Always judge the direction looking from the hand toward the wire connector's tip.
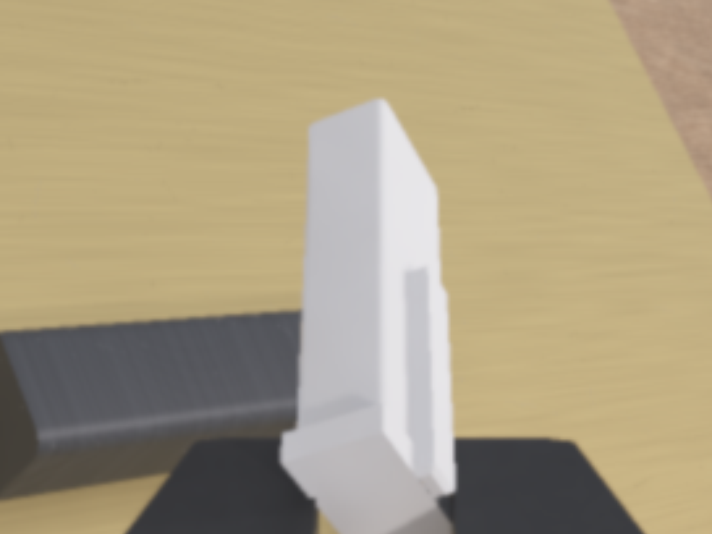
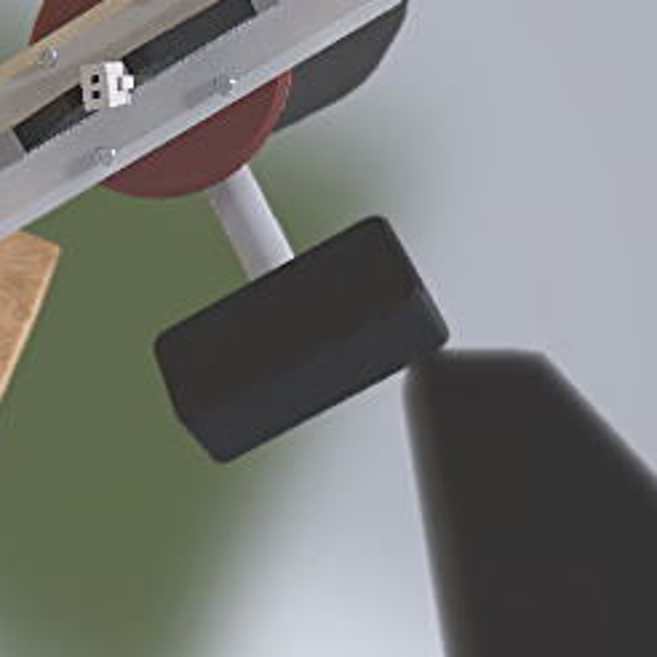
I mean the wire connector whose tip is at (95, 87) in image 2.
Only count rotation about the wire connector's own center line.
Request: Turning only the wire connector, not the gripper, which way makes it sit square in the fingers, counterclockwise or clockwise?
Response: Clockwise
